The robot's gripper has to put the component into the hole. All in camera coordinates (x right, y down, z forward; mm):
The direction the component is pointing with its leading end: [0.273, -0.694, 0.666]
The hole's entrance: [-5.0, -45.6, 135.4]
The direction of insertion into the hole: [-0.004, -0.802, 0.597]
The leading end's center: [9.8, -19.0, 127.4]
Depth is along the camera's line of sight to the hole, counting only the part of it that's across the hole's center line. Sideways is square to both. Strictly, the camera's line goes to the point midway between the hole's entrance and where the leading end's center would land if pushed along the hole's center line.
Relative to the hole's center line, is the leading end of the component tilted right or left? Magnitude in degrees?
right, 16°
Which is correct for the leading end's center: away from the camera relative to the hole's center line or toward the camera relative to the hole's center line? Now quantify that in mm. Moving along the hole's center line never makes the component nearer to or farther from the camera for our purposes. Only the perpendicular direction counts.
away, 10 mm
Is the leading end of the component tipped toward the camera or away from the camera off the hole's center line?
away
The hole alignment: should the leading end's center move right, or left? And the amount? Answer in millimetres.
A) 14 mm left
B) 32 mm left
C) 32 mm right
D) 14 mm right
A
